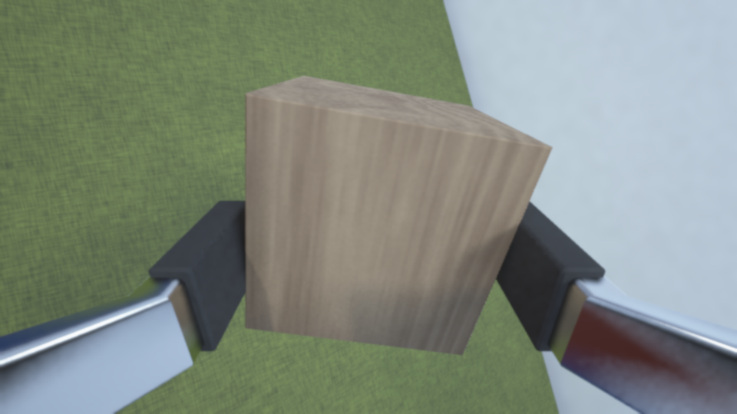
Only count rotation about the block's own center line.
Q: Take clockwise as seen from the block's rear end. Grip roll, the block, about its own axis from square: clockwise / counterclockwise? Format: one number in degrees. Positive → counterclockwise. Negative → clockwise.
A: -9.7
